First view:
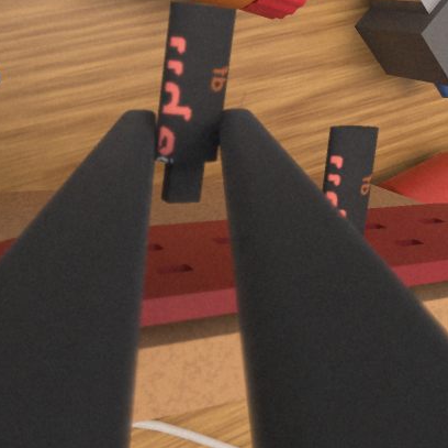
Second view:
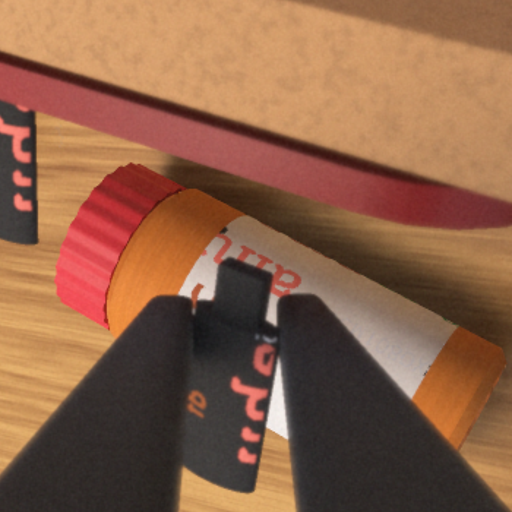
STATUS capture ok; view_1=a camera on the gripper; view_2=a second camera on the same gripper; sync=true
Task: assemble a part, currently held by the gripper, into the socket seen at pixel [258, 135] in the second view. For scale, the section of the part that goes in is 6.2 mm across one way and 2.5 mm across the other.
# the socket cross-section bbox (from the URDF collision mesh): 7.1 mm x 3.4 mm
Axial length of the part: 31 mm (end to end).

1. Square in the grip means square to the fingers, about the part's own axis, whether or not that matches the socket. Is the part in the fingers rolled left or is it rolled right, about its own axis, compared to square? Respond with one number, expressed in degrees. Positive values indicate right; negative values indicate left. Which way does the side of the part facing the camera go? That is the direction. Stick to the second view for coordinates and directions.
-30
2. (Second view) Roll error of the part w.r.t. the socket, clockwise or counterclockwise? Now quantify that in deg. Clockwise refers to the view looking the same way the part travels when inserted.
counterclockwise, 1°
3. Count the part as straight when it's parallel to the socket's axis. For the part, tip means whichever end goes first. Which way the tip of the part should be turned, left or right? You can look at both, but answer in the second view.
It should be turned to the left.
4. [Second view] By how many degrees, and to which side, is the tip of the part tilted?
2° to the right
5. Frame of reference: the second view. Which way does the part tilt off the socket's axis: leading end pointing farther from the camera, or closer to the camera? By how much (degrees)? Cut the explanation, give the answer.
0°
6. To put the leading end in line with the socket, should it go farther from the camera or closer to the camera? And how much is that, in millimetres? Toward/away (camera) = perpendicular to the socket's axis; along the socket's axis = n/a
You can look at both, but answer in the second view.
farther, 6 mm
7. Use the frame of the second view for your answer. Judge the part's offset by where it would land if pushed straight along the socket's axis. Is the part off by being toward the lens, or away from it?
Toward the lens, 6 mm.
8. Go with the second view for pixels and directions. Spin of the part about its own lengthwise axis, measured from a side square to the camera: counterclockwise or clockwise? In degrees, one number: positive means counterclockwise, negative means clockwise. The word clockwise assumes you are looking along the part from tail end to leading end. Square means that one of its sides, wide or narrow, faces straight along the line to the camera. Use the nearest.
25
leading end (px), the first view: [180, 200]
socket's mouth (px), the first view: [172, 268]
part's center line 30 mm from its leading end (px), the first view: [203, 14]
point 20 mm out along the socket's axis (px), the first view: [182, 156]
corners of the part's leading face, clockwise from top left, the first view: [160, 199], [193, 198], [200, 202], [167, 203]
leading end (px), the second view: [245, 268]
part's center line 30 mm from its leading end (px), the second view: [216, 464]
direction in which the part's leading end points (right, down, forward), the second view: [0.12, -0.82, -0.56]
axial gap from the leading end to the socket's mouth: 14 mm
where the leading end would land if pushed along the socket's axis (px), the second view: [258, 157]
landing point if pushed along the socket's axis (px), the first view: [173, 281]
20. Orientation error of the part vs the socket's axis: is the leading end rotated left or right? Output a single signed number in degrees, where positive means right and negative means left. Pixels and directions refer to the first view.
-2
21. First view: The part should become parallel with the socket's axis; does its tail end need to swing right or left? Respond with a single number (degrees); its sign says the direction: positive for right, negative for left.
-2
